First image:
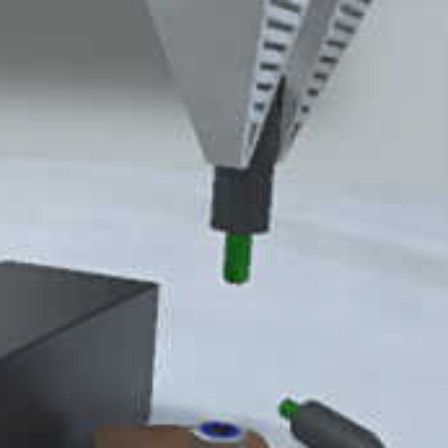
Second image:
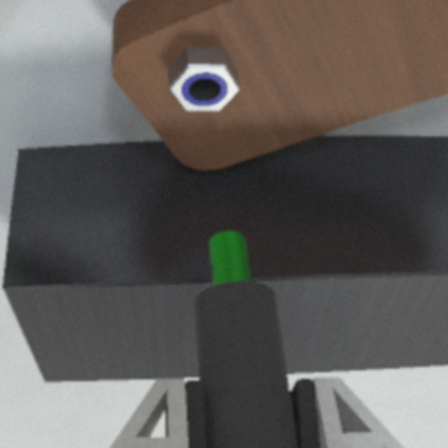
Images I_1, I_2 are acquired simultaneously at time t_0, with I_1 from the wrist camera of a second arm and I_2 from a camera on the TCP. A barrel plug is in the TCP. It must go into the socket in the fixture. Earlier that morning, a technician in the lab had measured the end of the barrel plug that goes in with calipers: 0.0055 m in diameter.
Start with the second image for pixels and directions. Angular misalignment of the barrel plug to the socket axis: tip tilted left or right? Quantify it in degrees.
2° left
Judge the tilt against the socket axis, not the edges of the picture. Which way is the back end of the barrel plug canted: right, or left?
It's canted right.
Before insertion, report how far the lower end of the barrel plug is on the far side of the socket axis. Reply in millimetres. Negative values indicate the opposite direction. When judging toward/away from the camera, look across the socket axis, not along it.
-0.6
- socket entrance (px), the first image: [220, 429]
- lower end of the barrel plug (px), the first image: [235, 282]
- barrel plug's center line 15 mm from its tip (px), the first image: [241, 208]
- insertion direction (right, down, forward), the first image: [-0.11, 0.94, 0.33]
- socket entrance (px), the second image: [204, 89]
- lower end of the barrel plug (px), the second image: [226, 237]
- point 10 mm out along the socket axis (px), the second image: [208, 130]
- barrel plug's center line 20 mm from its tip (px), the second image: [241, 361]
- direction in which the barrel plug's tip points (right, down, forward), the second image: [-0.04, -0.87, 0.48]
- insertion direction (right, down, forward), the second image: [0.00, -0.87, 0.50]
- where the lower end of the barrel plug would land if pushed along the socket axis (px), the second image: [212, 86]
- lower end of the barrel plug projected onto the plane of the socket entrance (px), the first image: [221, 432]
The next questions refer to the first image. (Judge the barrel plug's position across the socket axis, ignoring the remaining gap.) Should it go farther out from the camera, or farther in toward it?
Farther out from the camera, 1.4 mm.
